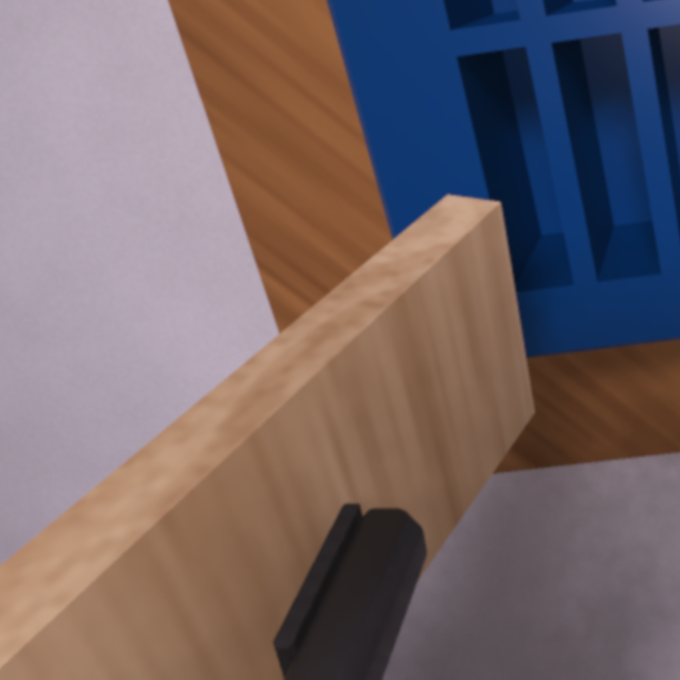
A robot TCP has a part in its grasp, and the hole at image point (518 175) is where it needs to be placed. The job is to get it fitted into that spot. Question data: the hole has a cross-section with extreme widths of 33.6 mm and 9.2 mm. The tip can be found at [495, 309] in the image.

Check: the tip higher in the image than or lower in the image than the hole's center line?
lower

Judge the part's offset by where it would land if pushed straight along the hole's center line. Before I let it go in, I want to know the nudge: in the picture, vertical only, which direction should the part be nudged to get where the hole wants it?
Up

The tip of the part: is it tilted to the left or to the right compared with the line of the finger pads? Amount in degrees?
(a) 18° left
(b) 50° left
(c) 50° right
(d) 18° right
d

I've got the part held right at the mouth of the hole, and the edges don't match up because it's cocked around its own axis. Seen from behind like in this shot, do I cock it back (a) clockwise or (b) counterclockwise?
b

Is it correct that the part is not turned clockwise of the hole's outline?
No

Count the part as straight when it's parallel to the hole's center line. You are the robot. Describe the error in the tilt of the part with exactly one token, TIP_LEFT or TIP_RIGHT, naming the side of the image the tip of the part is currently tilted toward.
TIP_RIGHT

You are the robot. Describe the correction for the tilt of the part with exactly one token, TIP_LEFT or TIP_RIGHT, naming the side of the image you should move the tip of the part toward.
TIP_LEFT

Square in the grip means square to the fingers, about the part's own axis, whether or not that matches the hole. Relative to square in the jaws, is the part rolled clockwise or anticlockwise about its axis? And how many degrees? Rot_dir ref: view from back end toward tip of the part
anticlockwise, 2°

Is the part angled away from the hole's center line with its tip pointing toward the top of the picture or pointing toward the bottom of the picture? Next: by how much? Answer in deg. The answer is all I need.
up, 11°

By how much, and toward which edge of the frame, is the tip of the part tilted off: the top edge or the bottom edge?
11° toward the top edge

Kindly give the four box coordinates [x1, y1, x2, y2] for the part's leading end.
[448, 193, 535, 411]

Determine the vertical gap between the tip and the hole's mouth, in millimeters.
15 mm

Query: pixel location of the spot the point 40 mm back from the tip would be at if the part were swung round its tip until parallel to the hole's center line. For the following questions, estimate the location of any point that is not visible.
[374, 529]

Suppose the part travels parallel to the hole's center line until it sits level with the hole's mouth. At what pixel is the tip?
[520, 263]
